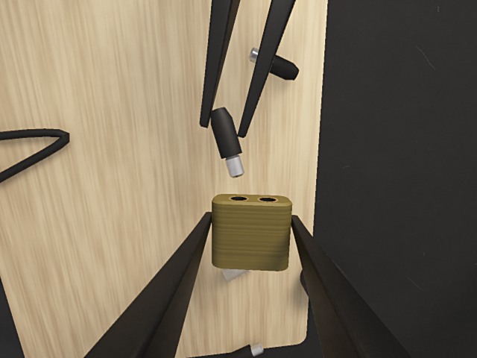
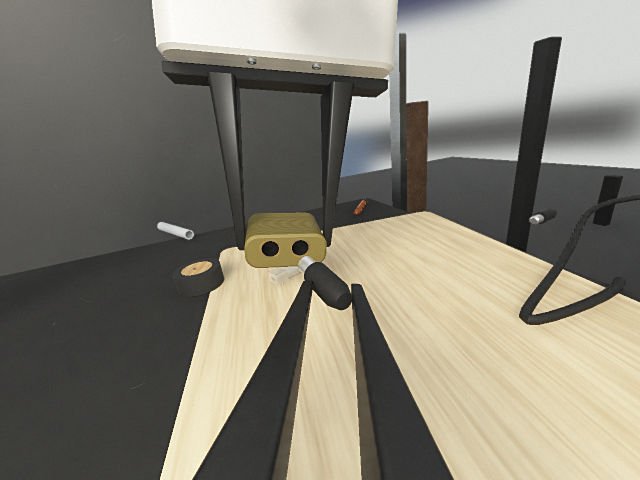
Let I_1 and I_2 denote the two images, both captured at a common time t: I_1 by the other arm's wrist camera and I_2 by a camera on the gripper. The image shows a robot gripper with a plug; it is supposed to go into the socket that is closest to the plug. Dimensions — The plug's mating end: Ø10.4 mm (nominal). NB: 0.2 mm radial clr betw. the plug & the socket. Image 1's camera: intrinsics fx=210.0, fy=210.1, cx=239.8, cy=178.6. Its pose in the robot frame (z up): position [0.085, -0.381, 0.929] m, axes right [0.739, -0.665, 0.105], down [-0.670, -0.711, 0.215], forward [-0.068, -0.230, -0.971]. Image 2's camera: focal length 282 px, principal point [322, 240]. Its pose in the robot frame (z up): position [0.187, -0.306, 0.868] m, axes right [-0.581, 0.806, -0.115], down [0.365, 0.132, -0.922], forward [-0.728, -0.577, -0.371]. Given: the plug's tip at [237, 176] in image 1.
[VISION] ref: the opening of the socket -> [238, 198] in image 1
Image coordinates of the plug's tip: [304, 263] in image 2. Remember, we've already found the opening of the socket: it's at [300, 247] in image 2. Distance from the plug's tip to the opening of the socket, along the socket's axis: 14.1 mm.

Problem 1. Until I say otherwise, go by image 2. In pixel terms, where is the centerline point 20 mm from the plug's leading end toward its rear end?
[320, 278]

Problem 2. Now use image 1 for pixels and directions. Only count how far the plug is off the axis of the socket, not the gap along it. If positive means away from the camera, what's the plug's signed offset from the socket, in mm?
+3.6 mm

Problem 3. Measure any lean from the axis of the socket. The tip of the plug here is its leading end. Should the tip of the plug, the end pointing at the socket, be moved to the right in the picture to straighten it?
No

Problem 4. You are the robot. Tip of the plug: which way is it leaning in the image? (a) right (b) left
a

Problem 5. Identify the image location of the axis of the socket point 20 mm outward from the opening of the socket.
[239, 168]

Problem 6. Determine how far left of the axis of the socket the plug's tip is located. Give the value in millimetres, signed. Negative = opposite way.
0.9

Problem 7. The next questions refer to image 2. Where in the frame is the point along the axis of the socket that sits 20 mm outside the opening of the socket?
[304, 262]

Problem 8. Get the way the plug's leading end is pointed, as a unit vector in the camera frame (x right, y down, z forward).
[-0.48, -0.35, 0.81]

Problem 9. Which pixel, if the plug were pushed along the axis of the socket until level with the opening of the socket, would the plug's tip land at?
[301, 252]

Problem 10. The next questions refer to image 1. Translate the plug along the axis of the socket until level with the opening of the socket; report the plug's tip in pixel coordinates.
[237, 197]

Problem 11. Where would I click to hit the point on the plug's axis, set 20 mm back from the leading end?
[229, 146]

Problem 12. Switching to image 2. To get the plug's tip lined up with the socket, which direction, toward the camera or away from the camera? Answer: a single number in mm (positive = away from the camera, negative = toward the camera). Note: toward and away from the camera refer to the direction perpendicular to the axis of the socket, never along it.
-3.7

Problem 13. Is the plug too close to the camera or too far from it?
Too far
